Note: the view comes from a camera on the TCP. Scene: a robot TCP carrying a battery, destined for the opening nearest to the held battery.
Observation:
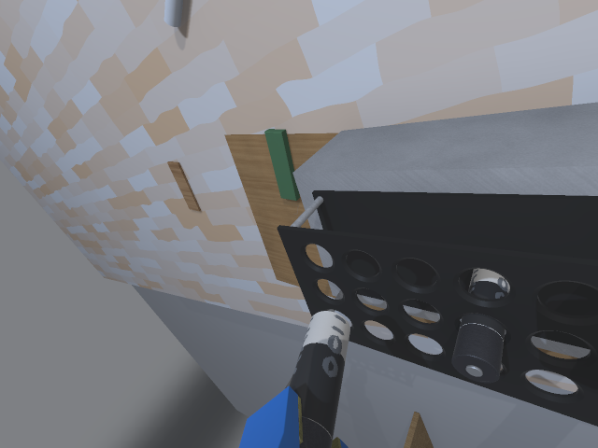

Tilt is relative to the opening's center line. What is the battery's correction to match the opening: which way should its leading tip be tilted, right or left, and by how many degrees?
Right, 12 degrees

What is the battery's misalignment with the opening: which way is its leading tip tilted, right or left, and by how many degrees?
Left, 12 degrees

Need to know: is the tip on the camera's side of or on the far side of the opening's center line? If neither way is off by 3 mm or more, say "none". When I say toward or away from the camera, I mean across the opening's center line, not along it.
none

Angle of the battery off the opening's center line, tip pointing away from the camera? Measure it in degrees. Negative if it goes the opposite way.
+17

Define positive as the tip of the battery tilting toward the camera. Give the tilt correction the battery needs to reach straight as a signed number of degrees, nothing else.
17

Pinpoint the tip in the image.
(330, 326)

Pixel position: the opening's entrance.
(361, 266)

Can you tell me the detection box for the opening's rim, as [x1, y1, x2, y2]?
[344, 252, 378, 279]

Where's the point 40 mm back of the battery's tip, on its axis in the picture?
(309, 411)

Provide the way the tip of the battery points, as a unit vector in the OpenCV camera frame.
[0.27, -0.44, 0.86]

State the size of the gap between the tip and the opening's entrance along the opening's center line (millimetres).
41.4 mm

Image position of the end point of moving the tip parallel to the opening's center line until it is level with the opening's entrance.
(365, 266)

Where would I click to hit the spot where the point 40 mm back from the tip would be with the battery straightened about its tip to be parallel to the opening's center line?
(280, 410)

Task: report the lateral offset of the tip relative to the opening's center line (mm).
2.8 mm
